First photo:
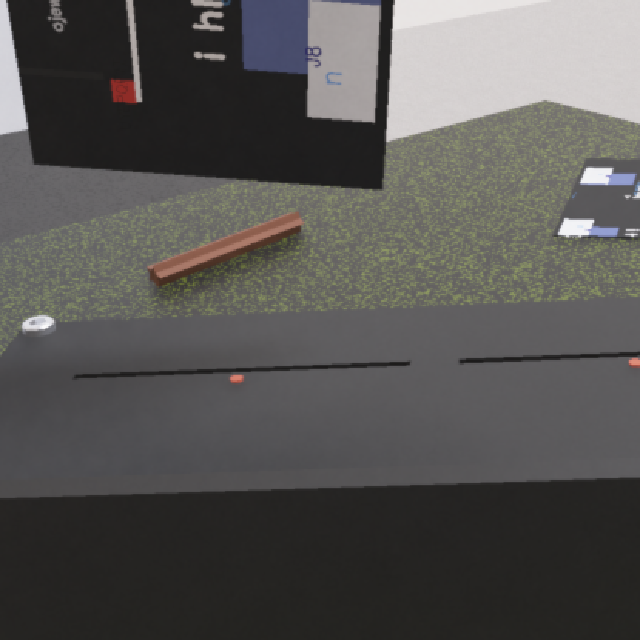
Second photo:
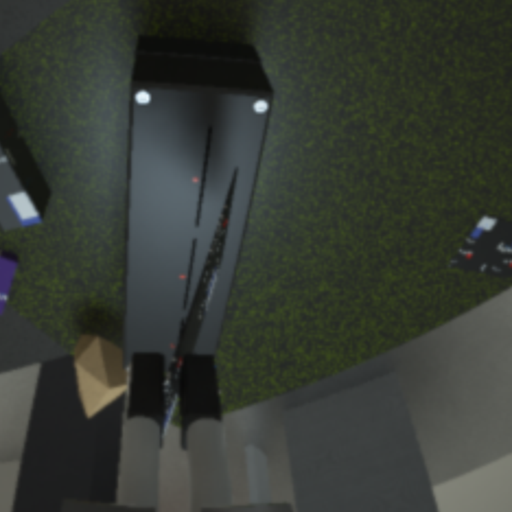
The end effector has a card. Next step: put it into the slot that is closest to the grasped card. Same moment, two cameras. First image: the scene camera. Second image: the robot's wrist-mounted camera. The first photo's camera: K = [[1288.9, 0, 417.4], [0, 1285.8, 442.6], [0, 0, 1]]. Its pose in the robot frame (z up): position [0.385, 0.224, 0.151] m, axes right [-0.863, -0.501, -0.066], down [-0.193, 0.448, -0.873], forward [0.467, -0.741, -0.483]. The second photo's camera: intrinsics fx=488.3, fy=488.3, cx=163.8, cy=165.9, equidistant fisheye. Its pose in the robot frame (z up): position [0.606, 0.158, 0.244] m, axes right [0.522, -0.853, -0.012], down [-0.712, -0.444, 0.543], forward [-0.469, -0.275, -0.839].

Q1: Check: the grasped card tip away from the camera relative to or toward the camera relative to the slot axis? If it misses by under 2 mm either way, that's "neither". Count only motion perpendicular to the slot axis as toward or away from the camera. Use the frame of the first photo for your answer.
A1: Away

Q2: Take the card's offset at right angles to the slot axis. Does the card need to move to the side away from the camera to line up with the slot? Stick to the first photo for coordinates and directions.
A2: No

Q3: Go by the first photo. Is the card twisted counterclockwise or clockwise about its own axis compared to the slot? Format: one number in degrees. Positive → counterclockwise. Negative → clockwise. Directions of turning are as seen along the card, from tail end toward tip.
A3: 1

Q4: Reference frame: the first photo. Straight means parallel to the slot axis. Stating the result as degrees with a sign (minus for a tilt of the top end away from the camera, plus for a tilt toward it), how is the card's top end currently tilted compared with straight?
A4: +18°

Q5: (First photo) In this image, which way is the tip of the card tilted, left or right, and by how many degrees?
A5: Left, 5 degrees

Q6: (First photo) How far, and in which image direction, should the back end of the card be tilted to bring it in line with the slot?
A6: 5° to the left

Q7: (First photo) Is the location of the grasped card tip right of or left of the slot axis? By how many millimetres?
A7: 0 mm
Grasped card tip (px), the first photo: x=209, y=176
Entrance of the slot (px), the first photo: x=240, y=370
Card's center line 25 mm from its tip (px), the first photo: x=201, y=27
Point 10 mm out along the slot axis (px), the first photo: x=232, y=312
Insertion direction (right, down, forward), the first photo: [0.07, 0.87, 0.48]
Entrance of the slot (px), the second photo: x=203, y=179
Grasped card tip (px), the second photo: x=228, y=217
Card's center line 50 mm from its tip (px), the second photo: x=196, y=320
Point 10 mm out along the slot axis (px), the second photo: x=204, y=192
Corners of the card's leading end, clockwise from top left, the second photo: x=235, y=169, x=237, y=170, x=222, y=257, x=220, y=257
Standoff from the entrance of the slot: 30 mm
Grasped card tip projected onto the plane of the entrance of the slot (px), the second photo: x=222, y=176
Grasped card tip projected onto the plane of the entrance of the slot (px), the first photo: x=235, y=348

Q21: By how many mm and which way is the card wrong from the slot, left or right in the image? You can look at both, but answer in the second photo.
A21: 9 mm right

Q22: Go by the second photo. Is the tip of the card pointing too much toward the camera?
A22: Yes
